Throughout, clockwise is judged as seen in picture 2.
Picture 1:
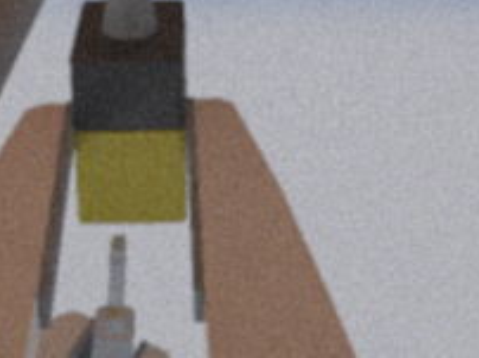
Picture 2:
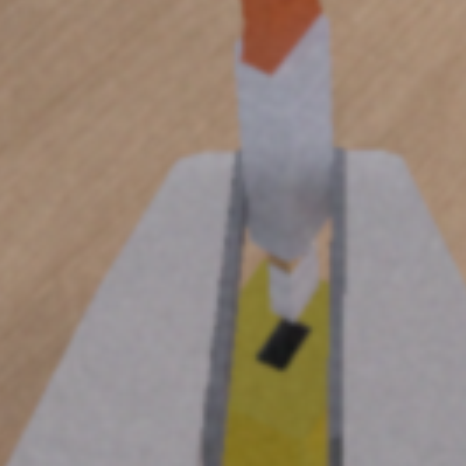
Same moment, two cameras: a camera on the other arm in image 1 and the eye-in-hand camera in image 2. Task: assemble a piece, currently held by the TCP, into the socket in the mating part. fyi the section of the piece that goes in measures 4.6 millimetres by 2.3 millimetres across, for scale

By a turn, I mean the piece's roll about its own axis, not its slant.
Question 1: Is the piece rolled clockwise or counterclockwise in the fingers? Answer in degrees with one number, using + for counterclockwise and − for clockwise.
-31.2

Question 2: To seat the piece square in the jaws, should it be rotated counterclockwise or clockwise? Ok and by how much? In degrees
31.2 degrees counterclockwise
